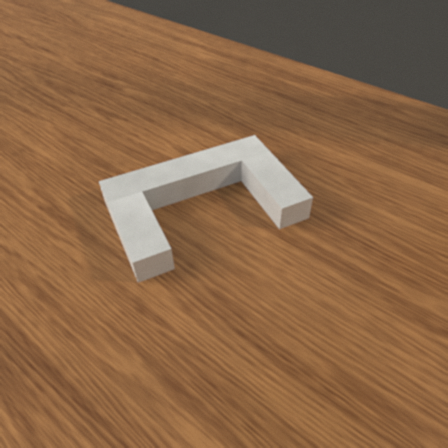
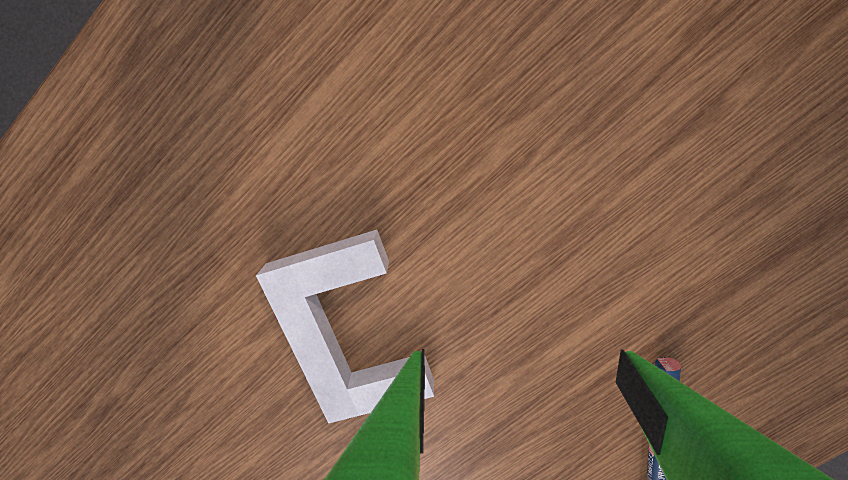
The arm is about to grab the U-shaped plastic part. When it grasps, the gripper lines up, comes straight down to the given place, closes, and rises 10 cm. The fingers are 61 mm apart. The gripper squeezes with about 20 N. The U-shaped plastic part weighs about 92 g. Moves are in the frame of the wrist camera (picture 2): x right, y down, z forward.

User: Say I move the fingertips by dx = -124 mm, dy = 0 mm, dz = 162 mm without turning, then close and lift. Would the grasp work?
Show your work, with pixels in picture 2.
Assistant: Open fingertips: [236, 300] and [328, 300]
Their height above the table: 9 mm
Way in: clear.
The fingers overlap it by 10 mm from their tips.
Width at the pads: 29 mm
Once gripped, the pads press on it about 20° from head-on.
Weight: about 92 g
Center of mass: [339, 334], 37 mm horizontally from the middle of where it's gripped
The pads can hold that.
Answer: Yes

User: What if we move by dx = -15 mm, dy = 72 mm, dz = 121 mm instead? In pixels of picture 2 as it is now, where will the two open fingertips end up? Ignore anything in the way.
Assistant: [398, 435] and [505, 436]

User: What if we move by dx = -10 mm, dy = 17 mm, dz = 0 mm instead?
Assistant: [394, 419] and [587, 419]

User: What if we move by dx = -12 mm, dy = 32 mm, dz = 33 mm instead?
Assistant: [392, 424] and [550, 425]

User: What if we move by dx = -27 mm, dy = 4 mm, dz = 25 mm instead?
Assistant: [351, 357] and [515, 357]
